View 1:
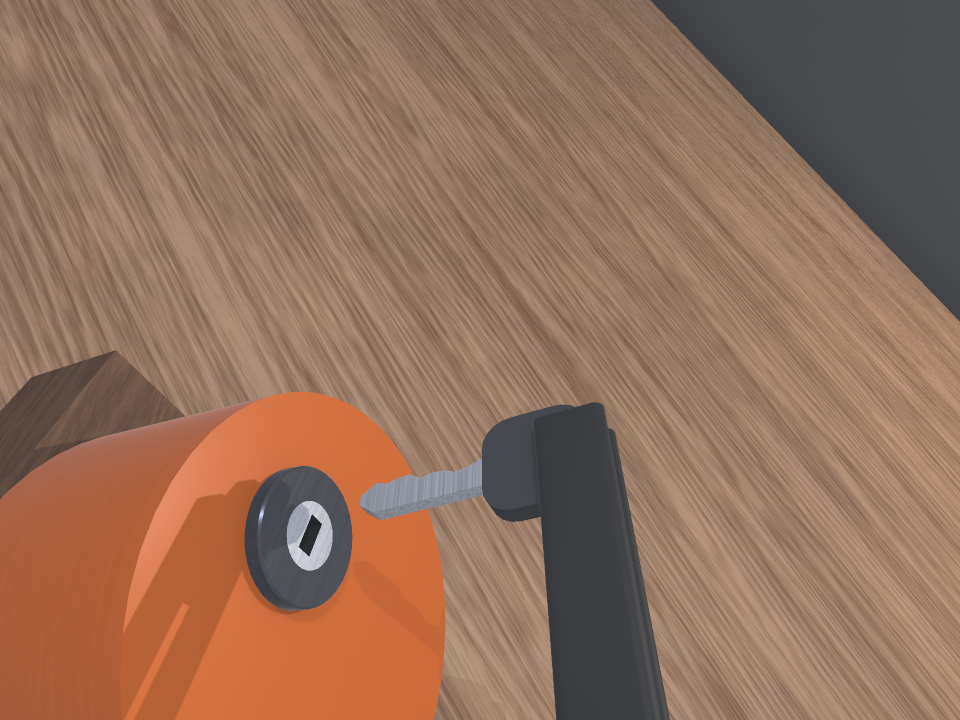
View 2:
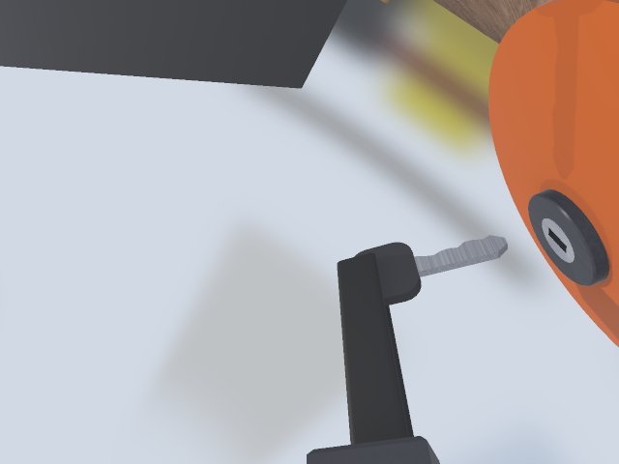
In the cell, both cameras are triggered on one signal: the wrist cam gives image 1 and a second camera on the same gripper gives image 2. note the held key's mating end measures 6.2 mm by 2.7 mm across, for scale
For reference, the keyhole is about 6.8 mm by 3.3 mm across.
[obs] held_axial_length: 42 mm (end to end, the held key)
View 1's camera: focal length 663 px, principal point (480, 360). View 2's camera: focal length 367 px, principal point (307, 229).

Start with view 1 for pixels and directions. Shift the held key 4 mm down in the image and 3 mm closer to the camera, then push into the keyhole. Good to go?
Not yet. Tilt the held key's back end 6° down in the image and 8° closer to the camera, pivoting on its tip. Turn it 4° clockwise, as seen from its back end. Then make that move, and guide it straight in.
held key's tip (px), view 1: (363, 504)
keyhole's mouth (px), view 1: (310, 535)
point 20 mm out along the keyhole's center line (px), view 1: (403, 523)
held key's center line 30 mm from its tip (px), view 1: (520, 465)
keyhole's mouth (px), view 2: (557, 240)
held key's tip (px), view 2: (506, 243)
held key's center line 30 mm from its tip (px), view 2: (394, 271)
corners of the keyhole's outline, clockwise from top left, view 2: (548, 227), (566, 246), (566, 253), (548, 234)
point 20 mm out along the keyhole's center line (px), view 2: (479, 272)
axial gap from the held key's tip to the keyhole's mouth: 10 mm
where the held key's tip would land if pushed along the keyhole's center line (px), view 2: (544, 227)
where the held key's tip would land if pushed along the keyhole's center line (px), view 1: (319, 511)
